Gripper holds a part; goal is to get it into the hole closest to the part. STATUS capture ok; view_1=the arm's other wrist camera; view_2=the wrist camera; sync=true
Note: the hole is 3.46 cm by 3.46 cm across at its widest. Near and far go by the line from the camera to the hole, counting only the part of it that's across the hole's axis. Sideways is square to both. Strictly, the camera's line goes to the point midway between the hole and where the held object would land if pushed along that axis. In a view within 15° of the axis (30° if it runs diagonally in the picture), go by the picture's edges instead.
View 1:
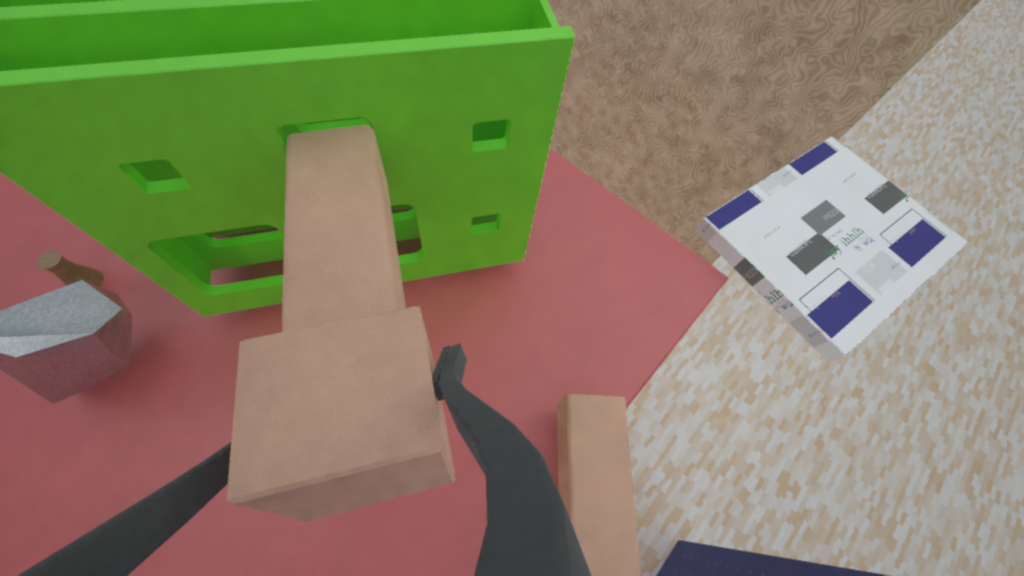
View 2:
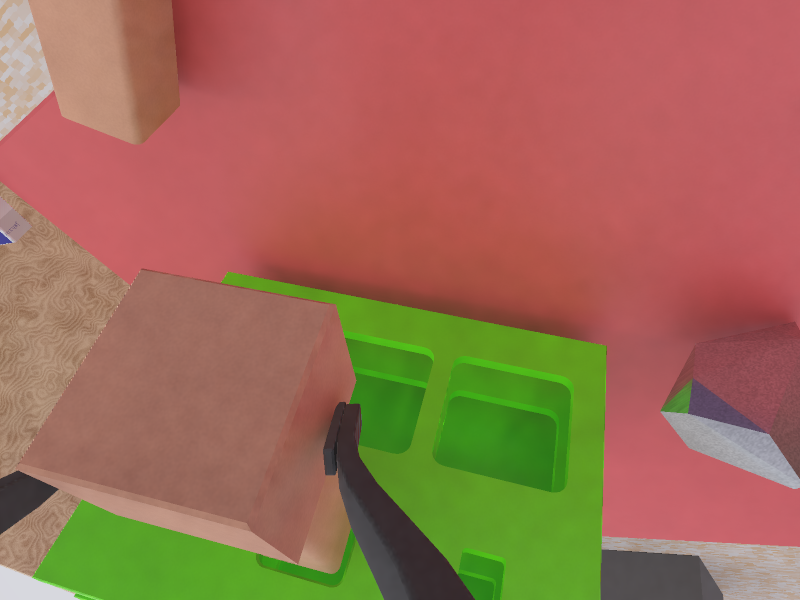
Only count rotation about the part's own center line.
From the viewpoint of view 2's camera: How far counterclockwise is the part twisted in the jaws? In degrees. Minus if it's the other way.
-16
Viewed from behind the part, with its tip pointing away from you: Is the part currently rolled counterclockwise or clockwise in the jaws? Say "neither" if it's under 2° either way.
clockwise
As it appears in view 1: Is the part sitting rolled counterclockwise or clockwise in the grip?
clockwise
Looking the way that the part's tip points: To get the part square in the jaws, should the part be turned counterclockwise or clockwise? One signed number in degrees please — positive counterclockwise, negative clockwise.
16
